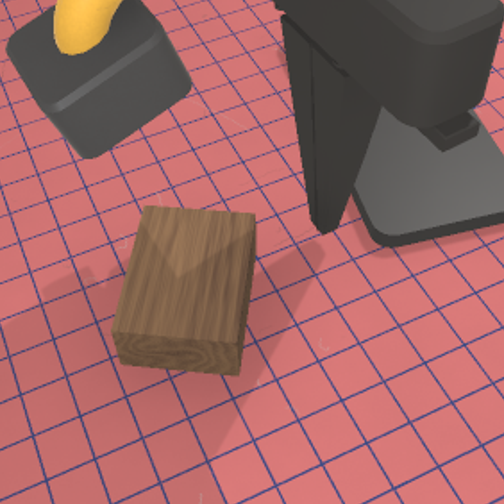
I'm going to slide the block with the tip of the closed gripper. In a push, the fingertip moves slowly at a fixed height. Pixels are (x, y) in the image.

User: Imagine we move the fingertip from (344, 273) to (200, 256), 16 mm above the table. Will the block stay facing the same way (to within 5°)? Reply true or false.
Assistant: false

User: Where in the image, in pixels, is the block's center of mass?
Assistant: (189, 287)

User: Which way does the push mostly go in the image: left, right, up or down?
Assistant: left
